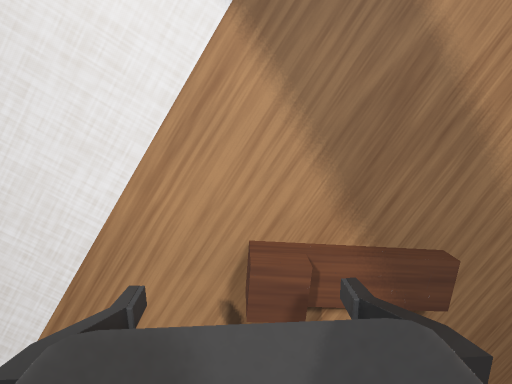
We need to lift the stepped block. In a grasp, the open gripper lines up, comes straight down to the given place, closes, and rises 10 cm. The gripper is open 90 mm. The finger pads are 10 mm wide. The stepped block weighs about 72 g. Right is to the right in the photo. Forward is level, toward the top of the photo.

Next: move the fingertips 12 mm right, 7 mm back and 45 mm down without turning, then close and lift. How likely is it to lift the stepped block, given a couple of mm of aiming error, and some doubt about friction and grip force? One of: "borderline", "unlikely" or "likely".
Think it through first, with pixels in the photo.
Open fingertips: [190, 262] and [335, 258]
Their height above the table: 25 mm
Way in: clear.
The fingers overlap it by 11 mm from their tips.
Width at the pads: 36 mm
Once gripped, the pads press on it head-on.
Weight: about 72 g
Center of mass: [335, 278], 47 mm horizontally from the middle of where it's gripped
The pads can hold that.
Answer: likely

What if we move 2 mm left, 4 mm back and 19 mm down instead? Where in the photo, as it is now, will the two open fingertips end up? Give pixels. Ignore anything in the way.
[154, 282] and [324, 276]

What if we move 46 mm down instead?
[169, 251] and [316, 247]

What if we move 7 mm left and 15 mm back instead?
[134, 324] and [324, 316]
